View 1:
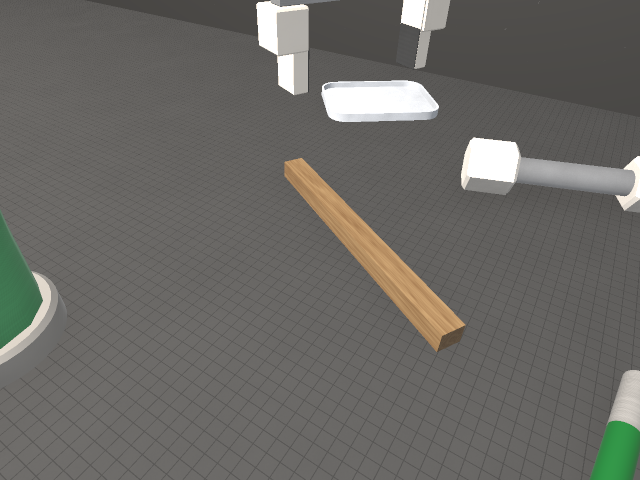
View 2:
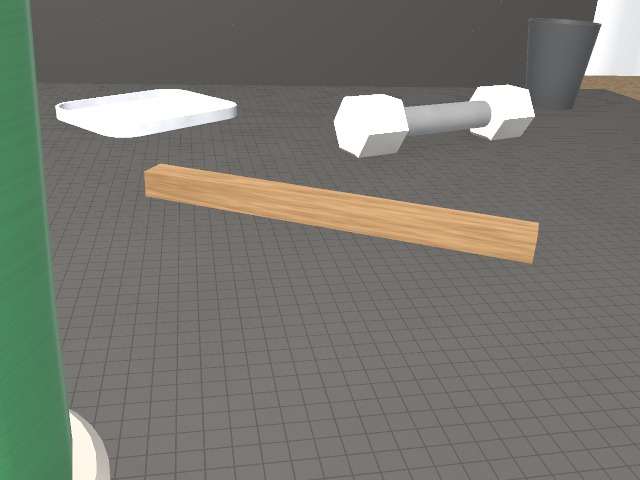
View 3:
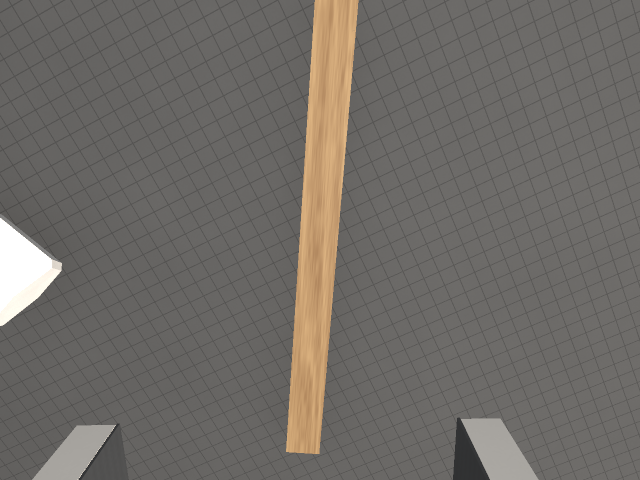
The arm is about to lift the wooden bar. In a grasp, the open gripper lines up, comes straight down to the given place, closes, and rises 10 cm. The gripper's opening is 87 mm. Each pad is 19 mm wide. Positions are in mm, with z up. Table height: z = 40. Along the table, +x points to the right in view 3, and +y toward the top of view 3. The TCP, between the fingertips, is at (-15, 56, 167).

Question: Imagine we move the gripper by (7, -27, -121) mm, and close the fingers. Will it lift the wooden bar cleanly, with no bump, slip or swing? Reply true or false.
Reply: true

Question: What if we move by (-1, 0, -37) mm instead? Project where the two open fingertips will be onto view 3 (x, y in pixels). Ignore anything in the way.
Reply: (167, 376) and (418, 372)

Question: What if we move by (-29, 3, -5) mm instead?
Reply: (24, 430) and (342, 425)
